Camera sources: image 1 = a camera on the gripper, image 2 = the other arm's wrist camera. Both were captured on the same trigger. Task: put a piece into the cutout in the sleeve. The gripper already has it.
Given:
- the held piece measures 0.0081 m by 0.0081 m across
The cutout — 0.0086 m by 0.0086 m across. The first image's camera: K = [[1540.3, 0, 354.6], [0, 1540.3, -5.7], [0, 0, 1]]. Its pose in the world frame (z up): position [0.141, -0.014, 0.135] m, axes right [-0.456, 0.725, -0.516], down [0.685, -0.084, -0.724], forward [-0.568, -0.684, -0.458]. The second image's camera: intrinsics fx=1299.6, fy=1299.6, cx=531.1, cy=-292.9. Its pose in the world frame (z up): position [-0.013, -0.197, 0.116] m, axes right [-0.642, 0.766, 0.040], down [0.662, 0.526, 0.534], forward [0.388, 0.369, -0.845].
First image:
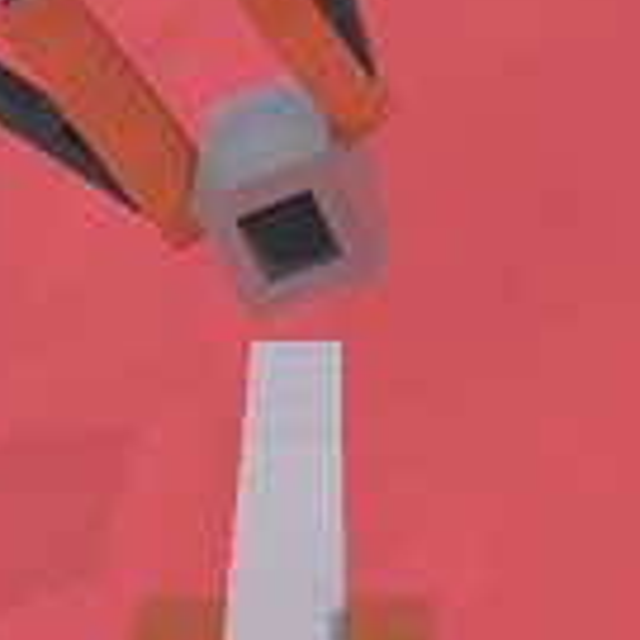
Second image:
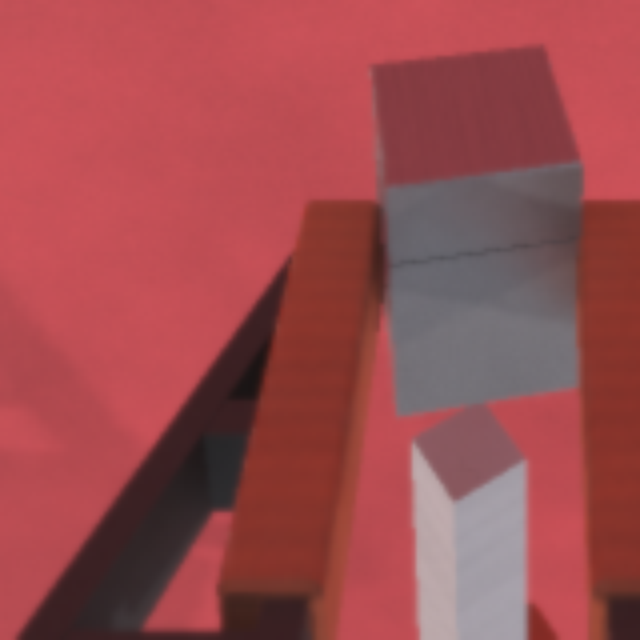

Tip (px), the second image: [468, 448]

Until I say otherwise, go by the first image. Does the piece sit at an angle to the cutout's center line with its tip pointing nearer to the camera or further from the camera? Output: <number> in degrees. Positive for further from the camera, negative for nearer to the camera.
1
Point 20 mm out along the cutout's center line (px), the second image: [476, 484]
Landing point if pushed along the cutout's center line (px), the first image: [301, 267]
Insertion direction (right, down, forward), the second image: [0.01, -0.92, -0.38]
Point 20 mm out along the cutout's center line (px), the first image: [283, 347]
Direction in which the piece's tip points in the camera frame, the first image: [-0.01, -0.34, 0.94]
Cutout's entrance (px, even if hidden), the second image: [474, 328]

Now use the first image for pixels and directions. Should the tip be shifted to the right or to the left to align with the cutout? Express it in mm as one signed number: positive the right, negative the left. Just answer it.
-1.4
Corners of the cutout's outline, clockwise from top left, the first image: [233, 218], [310, 188], [343, 256], [267, 285]

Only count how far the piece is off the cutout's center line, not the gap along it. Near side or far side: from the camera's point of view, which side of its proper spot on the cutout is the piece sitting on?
Far side

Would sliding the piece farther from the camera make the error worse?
Yes
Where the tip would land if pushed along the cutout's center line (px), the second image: [466, 295]
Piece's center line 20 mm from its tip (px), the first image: [291, 523]
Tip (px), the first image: [297, 379]
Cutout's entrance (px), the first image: [288, 237]

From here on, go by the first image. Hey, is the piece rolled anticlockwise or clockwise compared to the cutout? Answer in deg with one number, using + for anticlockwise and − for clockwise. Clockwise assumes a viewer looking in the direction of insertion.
-23
